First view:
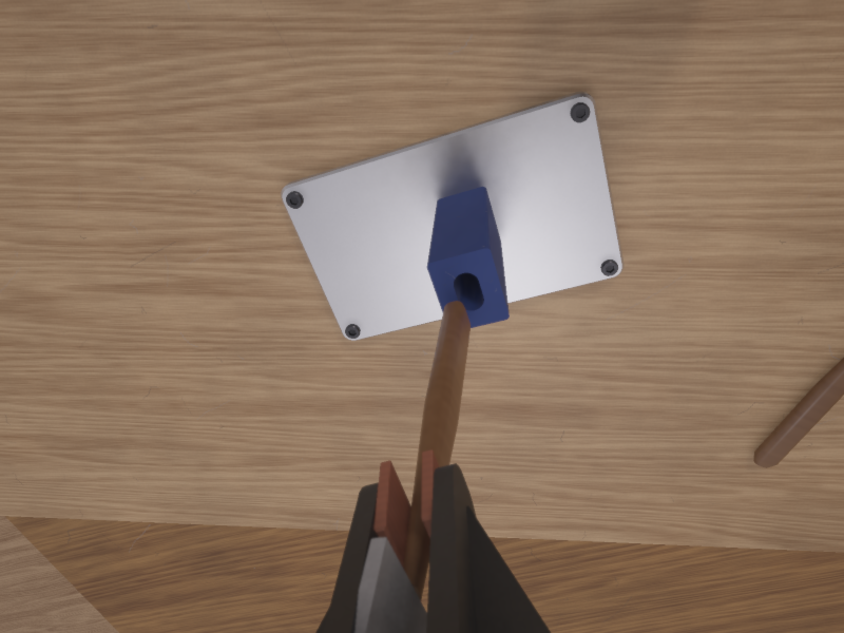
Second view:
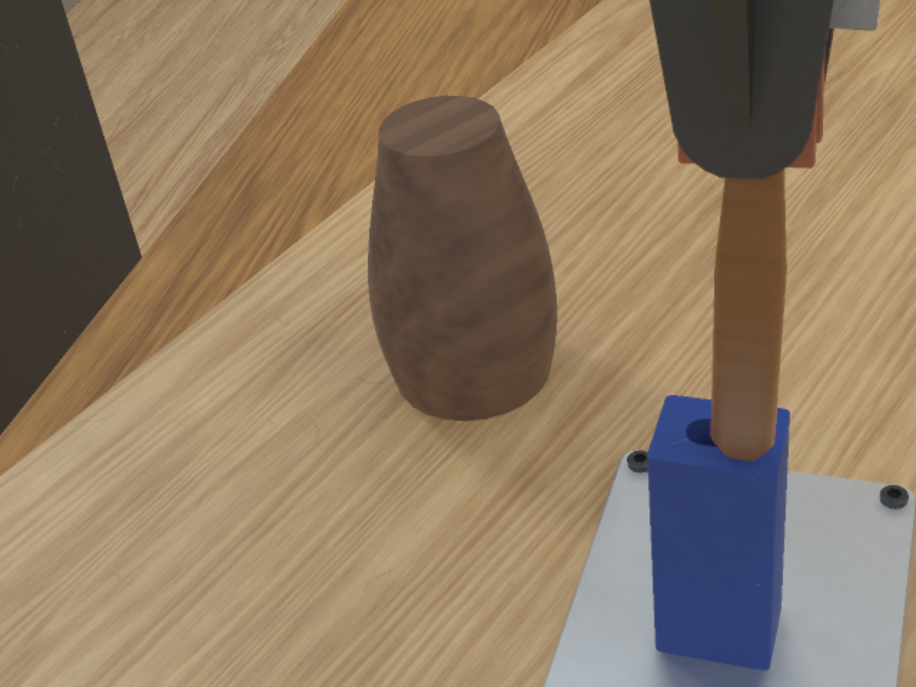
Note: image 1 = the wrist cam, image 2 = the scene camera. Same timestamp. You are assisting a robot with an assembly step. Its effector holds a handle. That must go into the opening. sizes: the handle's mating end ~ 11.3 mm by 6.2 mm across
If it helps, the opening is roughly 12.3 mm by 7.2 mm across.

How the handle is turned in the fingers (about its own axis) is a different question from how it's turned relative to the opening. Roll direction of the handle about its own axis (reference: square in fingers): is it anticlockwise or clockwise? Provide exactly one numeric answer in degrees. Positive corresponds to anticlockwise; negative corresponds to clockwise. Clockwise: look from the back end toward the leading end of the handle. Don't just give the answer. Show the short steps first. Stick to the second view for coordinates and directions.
Across its leading end, its midline runs from (723, 448) to (760, 454)
Square in the fingers, that would run from (723, 448) to (760, 454)
So it's rolled about 0°
=> 0
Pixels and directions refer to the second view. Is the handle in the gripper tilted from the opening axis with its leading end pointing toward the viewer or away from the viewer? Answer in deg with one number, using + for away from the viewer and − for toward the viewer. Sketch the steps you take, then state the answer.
If it were straight, the handle would be seen about 47° from end-on
It's seen about 42° from end-on
Its back end leans 47 - 42 = 5° toward the viewer, so its leading end points away from the viewer
=> 5
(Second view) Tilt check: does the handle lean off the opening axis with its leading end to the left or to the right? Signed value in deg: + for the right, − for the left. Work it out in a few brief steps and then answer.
Leading end at (741, 451)
50 mm back along its center line: (752, 234)
If it were straight, that would be at (745, 217)
The difference has a component of 6.3 px to the right
At about 6.58 px/mm, that's 6.3 / 6.58 = 1.0 mm
Its back end leans asin(1.0 / 50) = 1° that way, so its leading end points to the left
=> -1
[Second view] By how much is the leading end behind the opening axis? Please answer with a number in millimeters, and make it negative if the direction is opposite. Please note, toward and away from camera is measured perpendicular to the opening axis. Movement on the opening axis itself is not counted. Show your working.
The second view: leading end at (741, 451), opening at (719, 433)
The first view: leading end at (458, 310), opening at (468, 292)
Let g be the gap along the axis, d the offset away from the second view's camera, and s the offset to the right in the second view
s ≈ 4.0 mm
In the second view it looks -3.2 mm out along the axis: 0.74 g + 0.67 d - 0.01 s = -3.2
In the first view it looks -2.9 mm across the axis (right is positive): 0.9 d + 0.43 s = -2.9
Solving: g = 0.4 mm, d = -5.1 mm
=> -5.1
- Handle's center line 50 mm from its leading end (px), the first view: (437, 434)
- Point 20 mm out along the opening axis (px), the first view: (468, 328)
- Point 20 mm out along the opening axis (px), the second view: (719, 348)
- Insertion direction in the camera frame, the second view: [0.12, 0.78, 0.61]
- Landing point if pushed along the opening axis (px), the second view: (741, 453)
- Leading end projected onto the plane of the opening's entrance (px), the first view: (458, 310)
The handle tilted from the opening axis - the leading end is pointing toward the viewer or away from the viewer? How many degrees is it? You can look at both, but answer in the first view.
Toward, 3°
